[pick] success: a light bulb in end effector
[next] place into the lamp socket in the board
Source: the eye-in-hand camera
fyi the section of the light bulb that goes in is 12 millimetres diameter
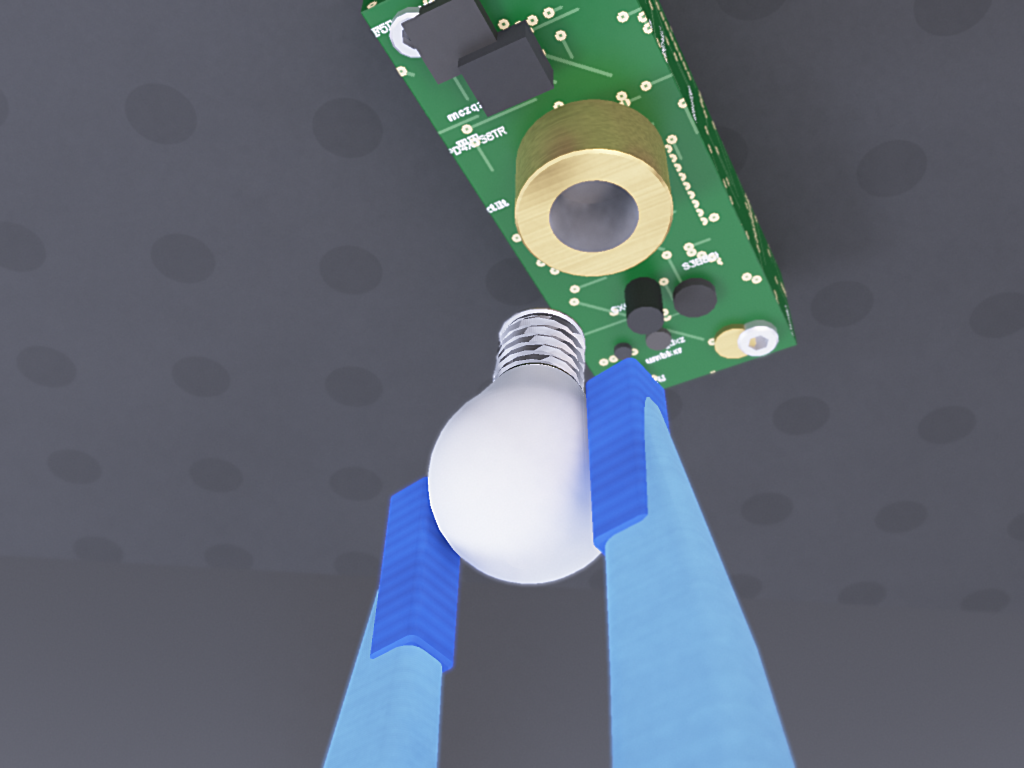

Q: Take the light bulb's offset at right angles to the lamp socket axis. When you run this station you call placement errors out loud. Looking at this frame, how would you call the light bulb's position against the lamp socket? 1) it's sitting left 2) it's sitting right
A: 1
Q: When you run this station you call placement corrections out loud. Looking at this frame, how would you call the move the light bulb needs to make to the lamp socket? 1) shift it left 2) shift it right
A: 2
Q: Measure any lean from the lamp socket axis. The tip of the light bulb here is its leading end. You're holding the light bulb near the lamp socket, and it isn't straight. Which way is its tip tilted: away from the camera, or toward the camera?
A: away
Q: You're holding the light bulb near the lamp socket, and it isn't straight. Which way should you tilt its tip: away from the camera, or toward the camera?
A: toward
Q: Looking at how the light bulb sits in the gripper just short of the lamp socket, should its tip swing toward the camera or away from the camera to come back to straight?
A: Its tip should swing 3° toward the camera.
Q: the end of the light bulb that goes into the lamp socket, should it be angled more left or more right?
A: left
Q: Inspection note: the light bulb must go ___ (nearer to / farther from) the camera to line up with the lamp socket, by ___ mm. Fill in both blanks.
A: Nearer to, 5 mm
